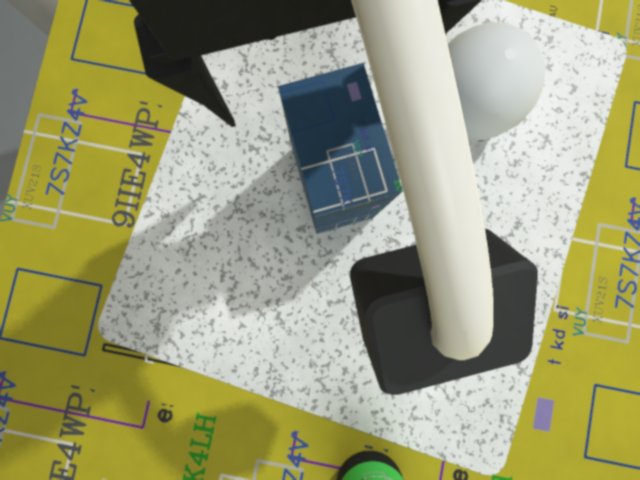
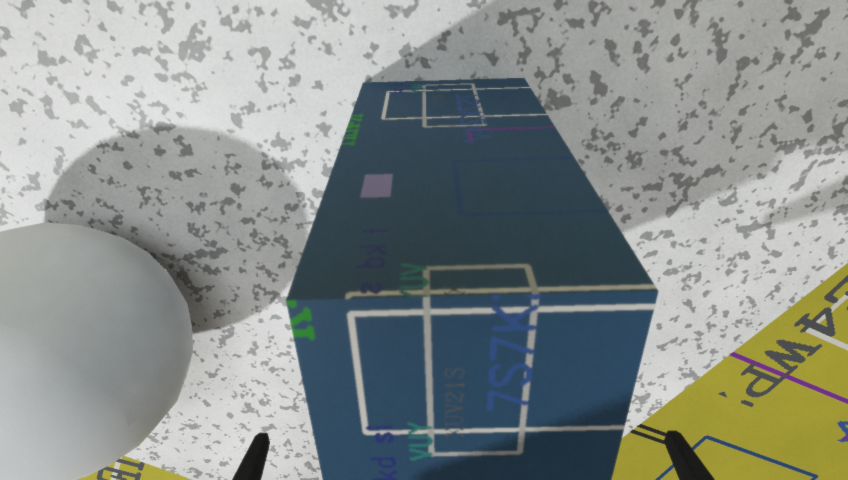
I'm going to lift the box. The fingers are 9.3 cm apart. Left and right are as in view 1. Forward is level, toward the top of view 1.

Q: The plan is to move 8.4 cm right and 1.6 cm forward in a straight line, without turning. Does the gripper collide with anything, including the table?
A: Yes.
